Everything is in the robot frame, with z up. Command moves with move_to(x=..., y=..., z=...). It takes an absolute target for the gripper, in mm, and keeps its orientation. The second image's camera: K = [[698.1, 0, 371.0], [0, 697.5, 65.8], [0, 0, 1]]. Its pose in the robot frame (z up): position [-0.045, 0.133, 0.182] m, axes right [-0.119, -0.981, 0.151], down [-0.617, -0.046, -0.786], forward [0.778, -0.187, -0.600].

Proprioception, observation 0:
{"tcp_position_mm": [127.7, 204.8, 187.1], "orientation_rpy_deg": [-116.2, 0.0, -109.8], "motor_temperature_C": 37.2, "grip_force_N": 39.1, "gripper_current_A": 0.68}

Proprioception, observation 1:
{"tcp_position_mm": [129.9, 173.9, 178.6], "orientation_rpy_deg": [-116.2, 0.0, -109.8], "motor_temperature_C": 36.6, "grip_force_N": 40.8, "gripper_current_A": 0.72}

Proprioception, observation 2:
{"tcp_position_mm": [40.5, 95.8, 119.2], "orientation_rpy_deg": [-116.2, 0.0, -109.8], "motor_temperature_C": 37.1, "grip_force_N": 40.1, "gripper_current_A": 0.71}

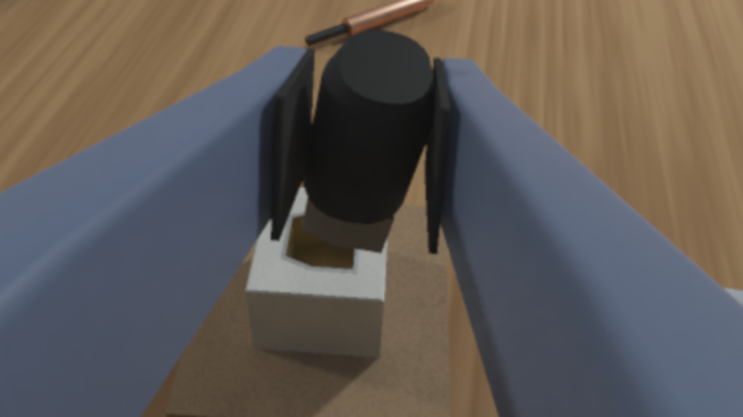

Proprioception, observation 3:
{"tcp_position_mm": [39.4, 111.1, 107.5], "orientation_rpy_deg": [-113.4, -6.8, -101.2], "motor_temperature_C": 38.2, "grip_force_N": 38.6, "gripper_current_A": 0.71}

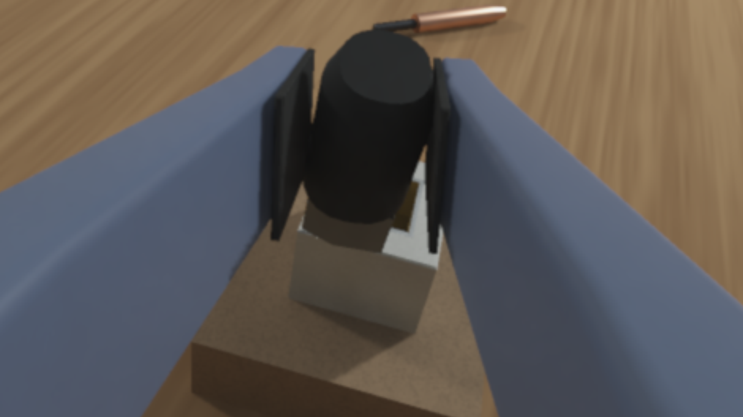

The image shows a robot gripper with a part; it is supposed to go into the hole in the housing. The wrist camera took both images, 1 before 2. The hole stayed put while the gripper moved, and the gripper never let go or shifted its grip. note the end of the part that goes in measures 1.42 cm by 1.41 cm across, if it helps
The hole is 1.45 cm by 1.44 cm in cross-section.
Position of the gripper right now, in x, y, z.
[39.4, 111.1, 107.5]
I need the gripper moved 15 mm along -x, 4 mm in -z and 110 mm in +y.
move_to(x=24.4, y=221.1, z=103.5)
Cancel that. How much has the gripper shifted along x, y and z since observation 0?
[-88.3, -93.7, -79.6]
